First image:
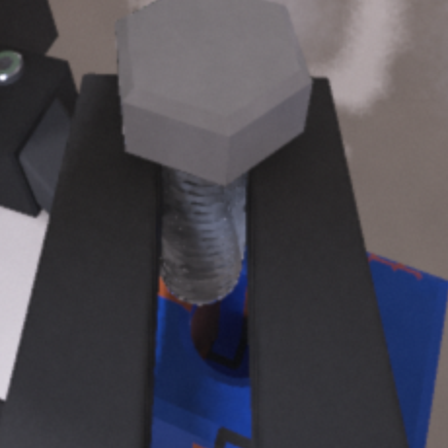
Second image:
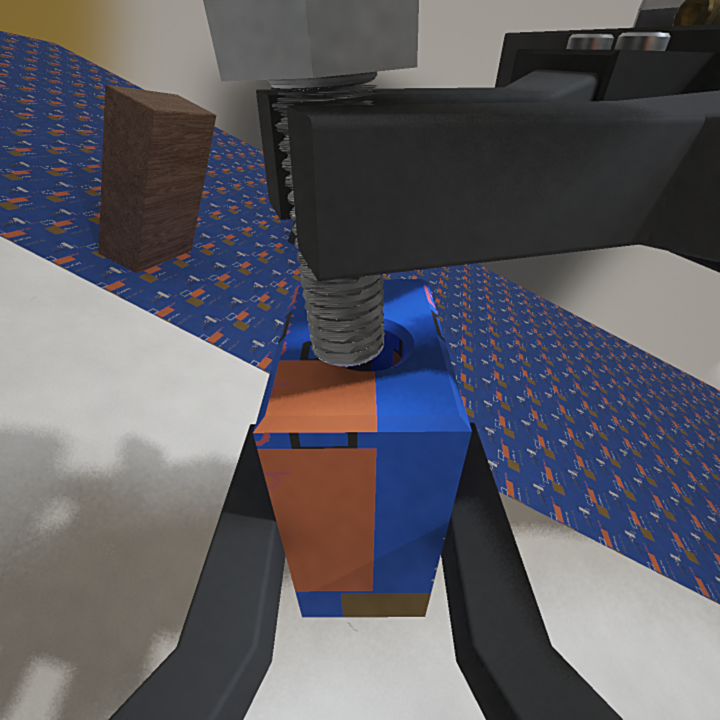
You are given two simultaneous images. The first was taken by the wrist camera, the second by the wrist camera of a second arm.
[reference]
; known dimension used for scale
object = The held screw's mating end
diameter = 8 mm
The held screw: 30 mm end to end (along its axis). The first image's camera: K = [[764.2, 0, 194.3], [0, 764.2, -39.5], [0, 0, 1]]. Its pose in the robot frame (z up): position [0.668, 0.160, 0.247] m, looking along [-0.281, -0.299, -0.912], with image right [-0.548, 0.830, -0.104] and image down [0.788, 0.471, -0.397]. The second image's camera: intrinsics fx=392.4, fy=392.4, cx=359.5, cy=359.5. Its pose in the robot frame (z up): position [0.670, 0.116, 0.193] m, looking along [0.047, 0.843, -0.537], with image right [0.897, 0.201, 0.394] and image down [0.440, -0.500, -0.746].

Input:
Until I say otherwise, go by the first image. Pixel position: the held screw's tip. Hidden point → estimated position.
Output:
(199, 264)

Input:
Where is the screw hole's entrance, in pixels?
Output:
(240, 319)

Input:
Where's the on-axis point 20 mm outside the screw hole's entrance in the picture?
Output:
(252, 210)

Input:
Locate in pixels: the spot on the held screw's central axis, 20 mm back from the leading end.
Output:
(205, 133)

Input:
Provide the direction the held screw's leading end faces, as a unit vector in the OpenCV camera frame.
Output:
[-0.02, 0.76, 0.65]

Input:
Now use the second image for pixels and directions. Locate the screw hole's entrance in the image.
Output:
(367, 341)

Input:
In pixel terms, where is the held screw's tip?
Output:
(348, 345)

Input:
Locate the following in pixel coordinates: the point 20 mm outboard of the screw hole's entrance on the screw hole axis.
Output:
(367, 163)

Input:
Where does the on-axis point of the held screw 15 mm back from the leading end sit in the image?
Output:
(335, 202)

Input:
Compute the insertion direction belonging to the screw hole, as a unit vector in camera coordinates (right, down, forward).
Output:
[0.01, 0.78, 0.62]

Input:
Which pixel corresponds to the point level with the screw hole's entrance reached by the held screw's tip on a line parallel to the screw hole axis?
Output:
(349, 366)

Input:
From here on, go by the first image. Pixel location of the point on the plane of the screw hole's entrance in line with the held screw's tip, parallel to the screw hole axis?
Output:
(199, 279)

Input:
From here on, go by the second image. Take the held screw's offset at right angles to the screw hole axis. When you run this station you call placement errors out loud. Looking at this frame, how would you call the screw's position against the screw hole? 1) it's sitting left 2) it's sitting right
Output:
1

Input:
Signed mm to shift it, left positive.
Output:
-2 mm

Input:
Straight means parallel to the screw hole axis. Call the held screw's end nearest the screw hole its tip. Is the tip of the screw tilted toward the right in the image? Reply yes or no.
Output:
yes

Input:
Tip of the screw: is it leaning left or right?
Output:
Right.

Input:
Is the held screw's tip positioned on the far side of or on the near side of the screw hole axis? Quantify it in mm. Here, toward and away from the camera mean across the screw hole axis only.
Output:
5 mm to the near side

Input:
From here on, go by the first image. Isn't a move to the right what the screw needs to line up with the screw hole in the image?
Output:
Yes
